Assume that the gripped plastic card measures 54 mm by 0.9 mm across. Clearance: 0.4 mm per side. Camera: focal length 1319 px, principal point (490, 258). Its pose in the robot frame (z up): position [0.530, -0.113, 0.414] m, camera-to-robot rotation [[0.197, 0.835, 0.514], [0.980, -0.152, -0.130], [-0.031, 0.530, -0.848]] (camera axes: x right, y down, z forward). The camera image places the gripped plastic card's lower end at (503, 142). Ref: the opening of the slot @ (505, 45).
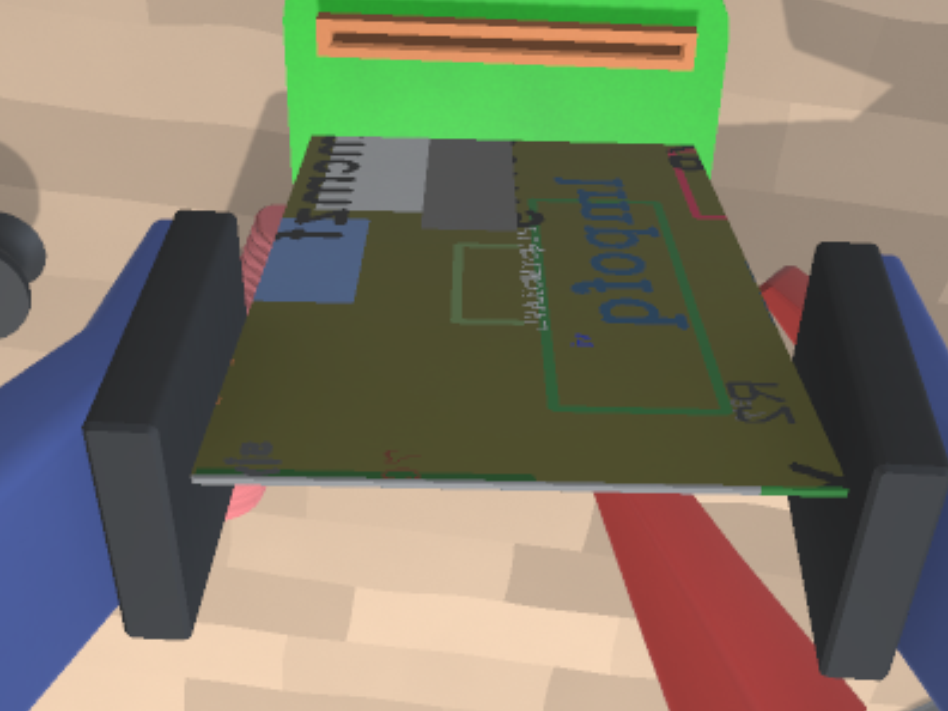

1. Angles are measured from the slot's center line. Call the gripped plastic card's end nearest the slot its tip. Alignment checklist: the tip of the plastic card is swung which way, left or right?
left

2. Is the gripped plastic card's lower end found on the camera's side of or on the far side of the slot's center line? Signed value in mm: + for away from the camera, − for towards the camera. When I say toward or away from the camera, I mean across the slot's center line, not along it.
3.8

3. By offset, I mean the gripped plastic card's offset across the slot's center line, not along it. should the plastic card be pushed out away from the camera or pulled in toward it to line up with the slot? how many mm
pulled in toward the camera, 3.8 mm

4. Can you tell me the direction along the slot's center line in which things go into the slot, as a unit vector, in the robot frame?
[0.00, 0.00, -1.00]

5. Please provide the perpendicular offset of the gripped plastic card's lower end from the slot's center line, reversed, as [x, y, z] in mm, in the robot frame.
[-3.8, 0.5, 0.0]

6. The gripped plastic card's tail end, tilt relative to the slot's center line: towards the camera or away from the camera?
Towards

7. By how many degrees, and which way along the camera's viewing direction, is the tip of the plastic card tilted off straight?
8.0° away from the camera

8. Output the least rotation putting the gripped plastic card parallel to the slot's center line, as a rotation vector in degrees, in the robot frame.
[4, 7, 0]

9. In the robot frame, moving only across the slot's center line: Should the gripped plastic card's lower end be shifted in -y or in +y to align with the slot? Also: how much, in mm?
0.5 mm +y

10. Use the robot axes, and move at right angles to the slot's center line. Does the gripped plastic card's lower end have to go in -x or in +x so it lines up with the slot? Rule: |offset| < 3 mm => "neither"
-x
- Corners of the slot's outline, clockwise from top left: (334, 33), (677, 46), (676, 56), (335, 43)
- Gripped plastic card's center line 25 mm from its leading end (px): (506, 208)
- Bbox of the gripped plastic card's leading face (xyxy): [321, 135, 684, 150]
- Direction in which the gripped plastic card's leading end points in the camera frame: [-0.01, -0.41, 0.91]
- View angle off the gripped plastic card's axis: 19.1°
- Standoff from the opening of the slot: 26.0 mm
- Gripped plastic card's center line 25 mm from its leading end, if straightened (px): (498, 233)
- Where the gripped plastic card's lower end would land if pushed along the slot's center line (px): (506, 67)
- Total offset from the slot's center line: 3.8 mm
